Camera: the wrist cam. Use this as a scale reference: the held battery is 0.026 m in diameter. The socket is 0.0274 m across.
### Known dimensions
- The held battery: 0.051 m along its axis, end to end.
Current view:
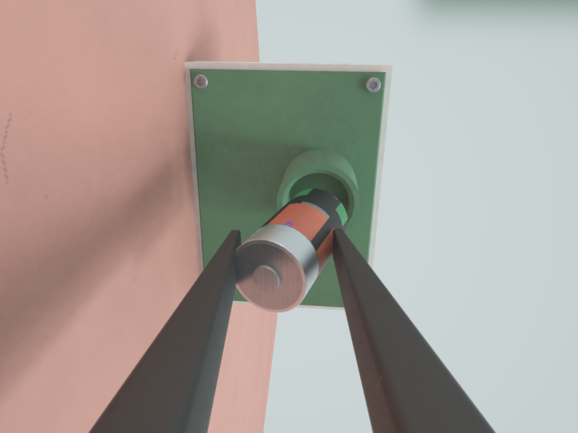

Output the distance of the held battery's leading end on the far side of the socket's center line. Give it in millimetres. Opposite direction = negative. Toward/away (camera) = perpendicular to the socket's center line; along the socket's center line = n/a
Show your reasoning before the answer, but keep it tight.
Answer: Leading end at (317, 218), socket at (318, 204)
Gap along the axis ≈ 12.6 mm
Pushed straight in, it lands at (317, 207)
Its miss has a component of 3.3 px farther from the camera
Scale that way ≈ 2.14 px/mm
Offset = 3.3 / 2.14 = 1.5 mm
Answer: +1.5
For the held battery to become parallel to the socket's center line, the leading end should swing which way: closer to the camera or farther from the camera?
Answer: Farther
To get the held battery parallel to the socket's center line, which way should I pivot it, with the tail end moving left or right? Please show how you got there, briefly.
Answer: Leading end at (317, 218)
50 mm back along its center line: (267, 277)
If it were straight, that would be at (312, 279)
The difference has a component of 46.4 px left
At about 3.26 px/mm, that's 46.4 / 3.26 = 14.2 mm
Its tail end leans asin(14.2 / 50) = 16° that way, so its leading end points right
Answer: Right
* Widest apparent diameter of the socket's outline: 63 px
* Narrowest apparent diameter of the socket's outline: 58 px
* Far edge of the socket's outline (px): (316, 232)
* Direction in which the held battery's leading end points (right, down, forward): [0.37, -0.37, 0.85]
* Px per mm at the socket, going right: 2.3
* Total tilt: 17 degrees
